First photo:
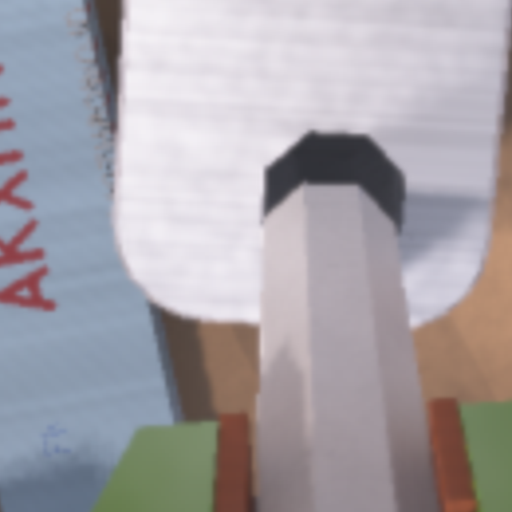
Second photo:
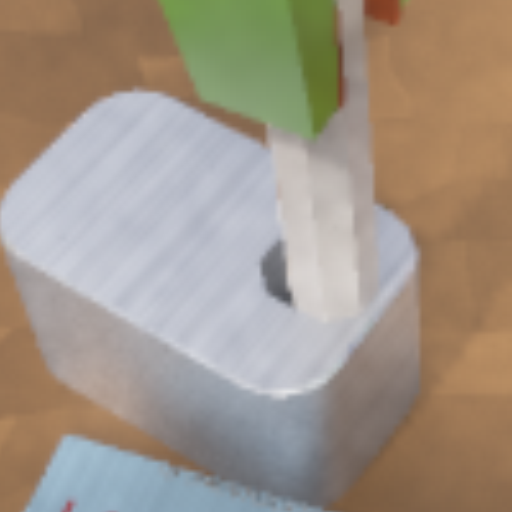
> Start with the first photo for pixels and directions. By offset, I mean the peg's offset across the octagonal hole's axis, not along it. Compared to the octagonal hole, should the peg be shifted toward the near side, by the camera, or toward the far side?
Toward the near side, 4 mm.
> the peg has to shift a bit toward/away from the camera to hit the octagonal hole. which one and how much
toward, 4 mm
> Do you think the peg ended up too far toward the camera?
No
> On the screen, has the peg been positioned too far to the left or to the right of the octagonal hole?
It has been positioned too far to the left.
